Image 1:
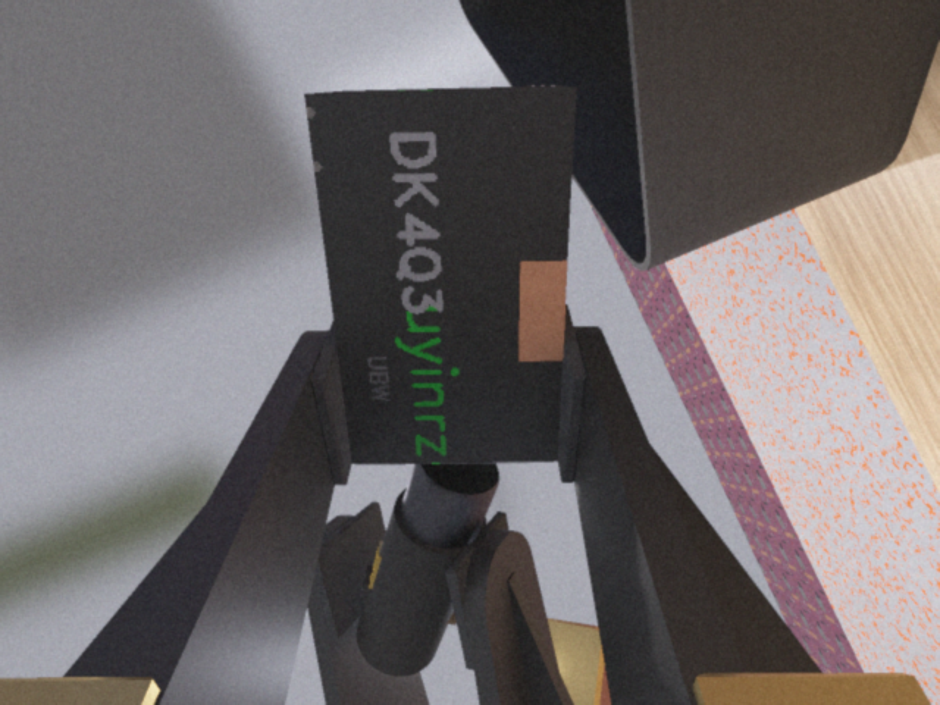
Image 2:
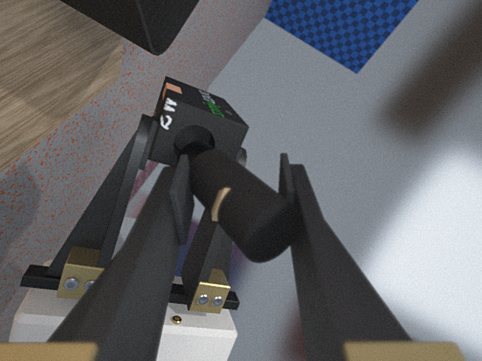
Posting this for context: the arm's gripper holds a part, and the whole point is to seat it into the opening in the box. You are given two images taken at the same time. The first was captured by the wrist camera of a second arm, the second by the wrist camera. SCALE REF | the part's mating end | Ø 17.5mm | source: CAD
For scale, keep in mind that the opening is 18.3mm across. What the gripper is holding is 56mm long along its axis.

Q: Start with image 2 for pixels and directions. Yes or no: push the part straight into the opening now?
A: No. Tilt the part's back end 17 degrees to the left and 6 degrees nearer to the camera, pivoting on its tip. Shift the part 1.2 mm to the right and 4.0 mm nearer to the camera. Then slide it straight in.
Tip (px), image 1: (459, 464)
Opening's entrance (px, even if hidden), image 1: (465, 428)
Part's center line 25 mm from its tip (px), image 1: (429, 549)
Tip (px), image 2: (195, 159)
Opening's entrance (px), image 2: (194, 145)
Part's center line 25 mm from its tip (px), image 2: (222, 185)
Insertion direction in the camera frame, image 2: [-0.23, -0.44, 0.87]
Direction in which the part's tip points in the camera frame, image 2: [-0.51, -0.44, 0.74]
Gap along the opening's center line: 5.9 mm
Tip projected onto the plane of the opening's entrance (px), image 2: (194, 154)
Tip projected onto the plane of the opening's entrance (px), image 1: (458, 439)
